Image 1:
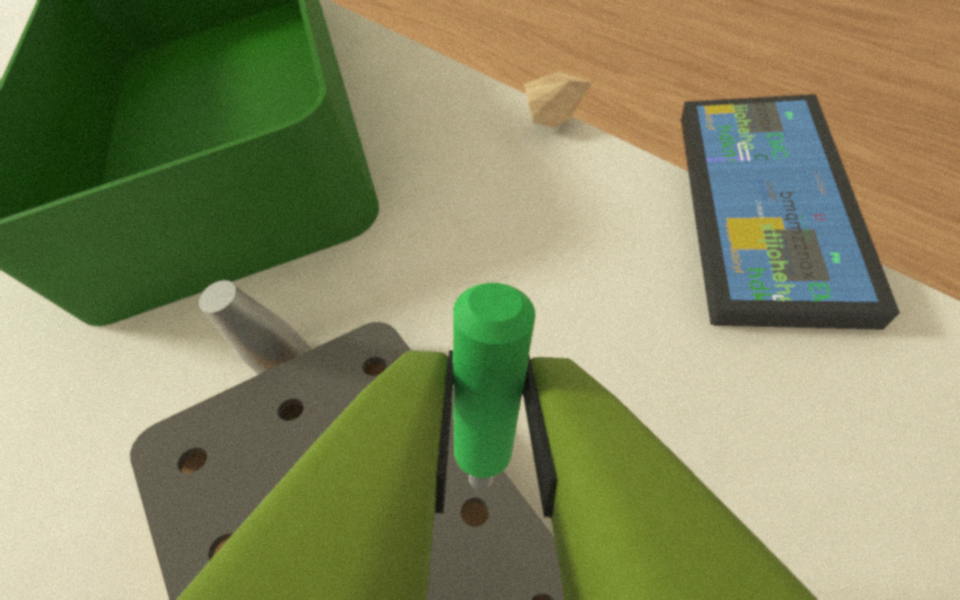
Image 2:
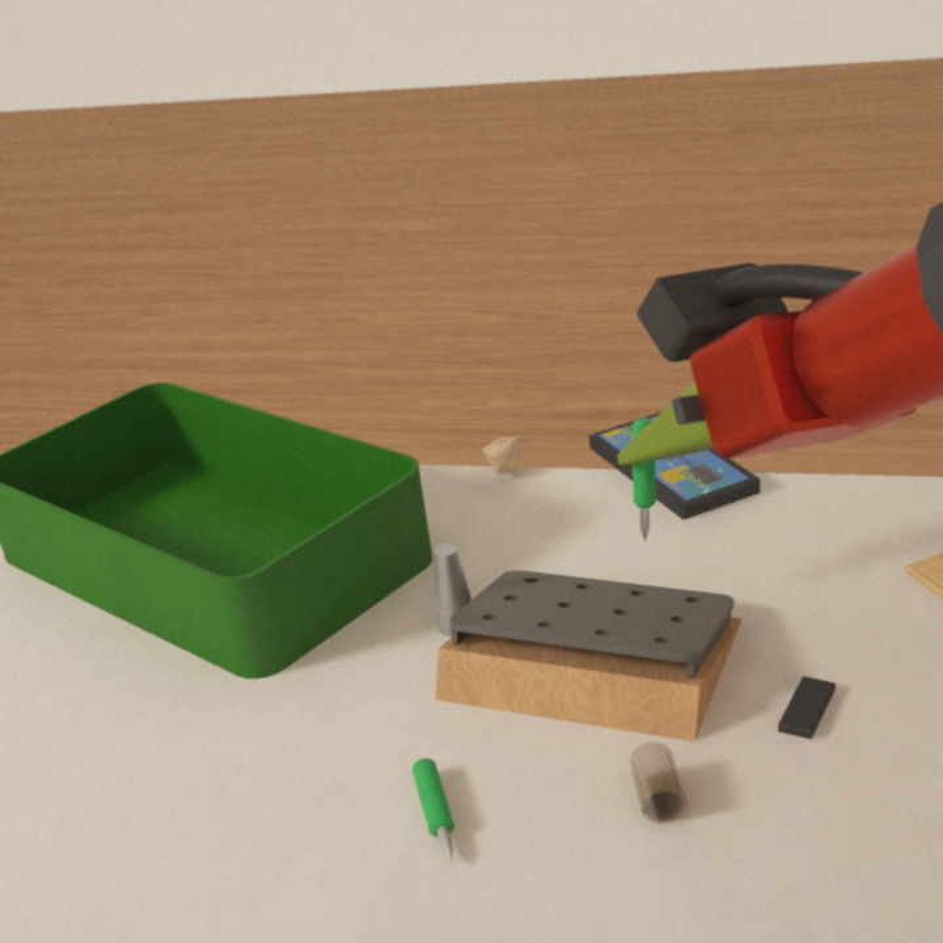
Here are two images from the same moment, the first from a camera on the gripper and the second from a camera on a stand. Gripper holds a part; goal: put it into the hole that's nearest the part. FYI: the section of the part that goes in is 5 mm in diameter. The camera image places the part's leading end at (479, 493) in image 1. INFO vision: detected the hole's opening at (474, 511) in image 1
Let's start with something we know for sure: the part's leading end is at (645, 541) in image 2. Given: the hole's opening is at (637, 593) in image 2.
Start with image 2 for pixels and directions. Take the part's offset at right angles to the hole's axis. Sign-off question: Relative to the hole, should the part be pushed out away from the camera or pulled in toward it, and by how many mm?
Out away from the camera, 5 mm
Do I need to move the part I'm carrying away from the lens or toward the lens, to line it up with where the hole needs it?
I need to move it away from the lens.
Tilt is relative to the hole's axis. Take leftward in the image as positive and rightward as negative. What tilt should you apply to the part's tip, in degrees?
2°
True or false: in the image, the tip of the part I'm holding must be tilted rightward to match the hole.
False
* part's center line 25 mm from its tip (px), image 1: (484, 437)
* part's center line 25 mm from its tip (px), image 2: (644, 492)
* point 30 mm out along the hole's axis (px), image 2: (638, 536)
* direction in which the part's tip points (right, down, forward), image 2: [0.04, 0.97, 0.25]
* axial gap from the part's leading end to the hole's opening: 29 mm
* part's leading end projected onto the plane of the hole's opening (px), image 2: (644, 596)
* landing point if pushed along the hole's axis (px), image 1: (474, 535)
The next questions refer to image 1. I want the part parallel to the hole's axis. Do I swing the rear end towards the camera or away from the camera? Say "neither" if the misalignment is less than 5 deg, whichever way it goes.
neither
